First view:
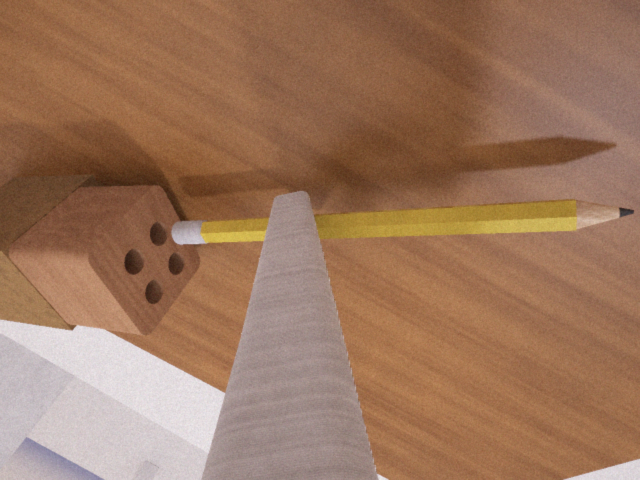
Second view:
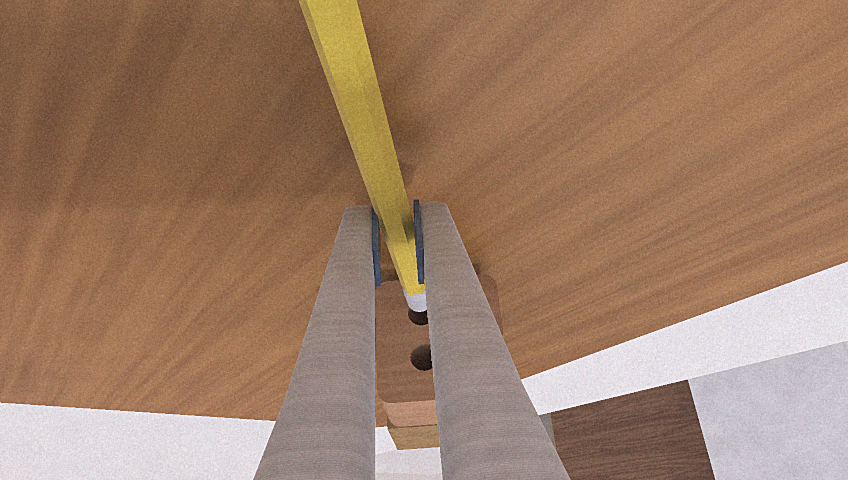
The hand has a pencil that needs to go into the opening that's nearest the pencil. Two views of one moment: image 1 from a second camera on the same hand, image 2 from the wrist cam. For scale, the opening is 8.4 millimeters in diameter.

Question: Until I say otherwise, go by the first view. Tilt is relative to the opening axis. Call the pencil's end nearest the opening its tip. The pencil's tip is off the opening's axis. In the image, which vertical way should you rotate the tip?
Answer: Up

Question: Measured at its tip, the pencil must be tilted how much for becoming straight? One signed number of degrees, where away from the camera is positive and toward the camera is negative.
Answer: -3°

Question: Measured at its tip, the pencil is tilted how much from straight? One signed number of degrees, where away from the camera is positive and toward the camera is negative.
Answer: +3°
